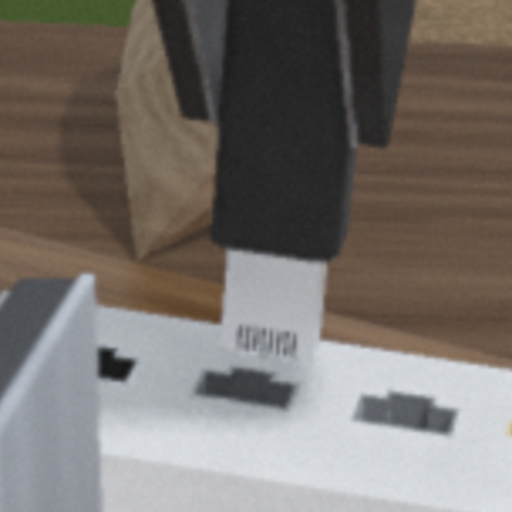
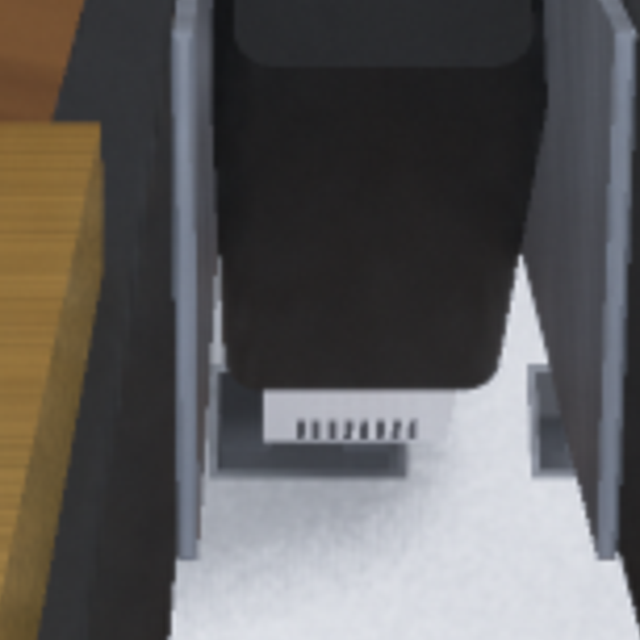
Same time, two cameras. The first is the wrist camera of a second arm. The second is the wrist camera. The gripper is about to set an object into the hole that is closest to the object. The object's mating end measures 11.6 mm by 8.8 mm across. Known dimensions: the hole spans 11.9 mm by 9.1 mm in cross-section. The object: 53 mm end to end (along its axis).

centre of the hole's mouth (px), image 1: (245, 389)
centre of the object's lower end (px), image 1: (270, 346)
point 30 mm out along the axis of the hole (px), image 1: (263, 175)
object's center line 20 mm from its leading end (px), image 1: (282, 201)
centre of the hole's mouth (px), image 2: (308, 420)
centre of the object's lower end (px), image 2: (354, 393)
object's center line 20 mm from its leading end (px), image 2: (363, 264)
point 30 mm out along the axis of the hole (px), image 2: (313, 228)
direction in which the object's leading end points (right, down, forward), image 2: [0.00, 0.46, 0.89]
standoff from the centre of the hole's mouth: 7 mm
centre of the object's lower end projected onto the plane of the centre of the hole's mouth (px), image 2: (352, 434)
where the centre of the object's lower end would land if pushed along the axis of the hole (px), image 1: (265, 396)
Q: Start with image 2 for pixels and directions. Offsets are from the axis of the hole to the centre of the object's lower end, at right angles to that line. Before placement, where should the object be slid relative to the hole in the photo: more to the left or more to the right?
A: It should be slid more to the left.
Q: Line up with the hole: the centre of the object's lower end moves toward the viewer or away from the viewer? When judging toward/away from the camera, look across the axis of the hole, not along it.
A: away
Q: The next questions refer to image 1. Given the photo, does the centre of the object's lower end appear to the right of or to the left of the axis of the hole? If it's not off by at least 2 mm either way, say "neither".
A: right
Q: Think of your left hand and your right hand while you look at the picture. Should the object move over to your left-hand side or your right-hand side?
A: It should move over to the left-hand side.
